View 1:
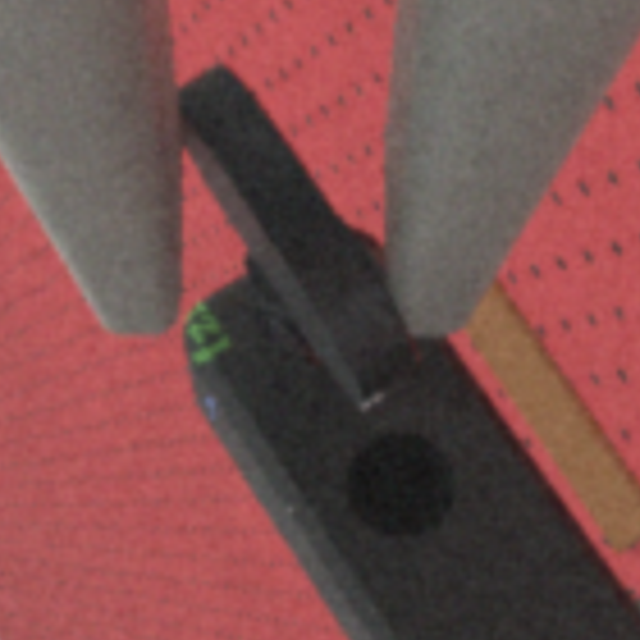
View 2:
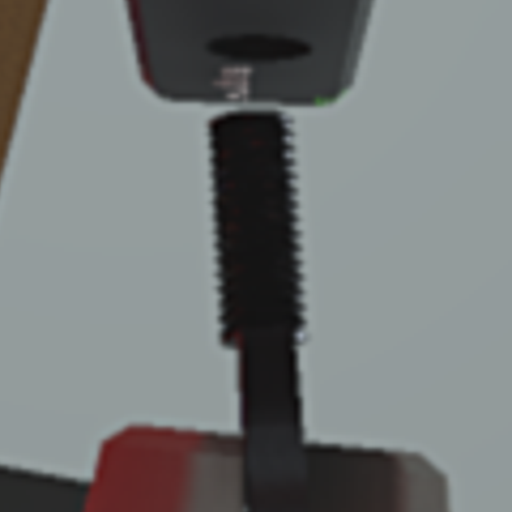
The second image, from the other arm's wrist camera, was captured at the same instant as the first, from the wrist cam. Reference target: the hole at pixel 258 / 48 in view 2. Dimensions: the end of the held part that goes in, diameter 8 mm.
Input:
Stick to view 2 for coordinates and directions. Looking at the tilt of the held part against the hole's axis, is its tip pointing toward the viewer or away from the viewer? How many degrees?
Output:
away, 4°
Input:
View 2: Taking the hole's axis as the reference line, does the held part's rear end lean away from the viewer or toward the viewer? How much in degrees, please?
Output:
toward, 4°
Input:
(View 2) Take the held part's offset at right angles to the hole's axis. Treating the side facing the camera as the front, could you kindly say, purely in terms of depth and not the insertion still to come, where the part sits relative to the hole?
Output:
Behind it
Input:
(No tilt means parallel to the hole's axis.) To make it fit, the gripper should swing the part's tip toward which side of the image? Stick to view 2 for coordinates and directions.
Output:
Right
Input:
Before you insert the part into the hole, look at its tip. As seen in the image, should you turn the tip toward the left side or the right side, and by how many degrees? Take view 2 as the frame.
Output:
The right side, 5 degrees
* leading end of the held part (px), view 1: (306, 323)
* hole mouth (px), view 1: (401, 484)
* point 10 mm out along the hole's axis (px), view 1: (404, 451)
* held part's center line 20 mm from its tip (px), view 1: (295, 262)
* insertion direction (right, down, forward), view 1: [0.09, 0.37, 0.93]
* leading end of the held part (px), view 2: (250, 119)
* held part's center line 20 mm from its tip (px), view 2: (264, 345)
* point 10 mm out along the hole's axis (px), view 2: (256, 168)
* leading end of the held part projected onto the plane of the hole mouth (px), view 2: (250, 88)
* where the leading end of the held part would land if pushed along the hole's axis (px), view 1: (306, 334)
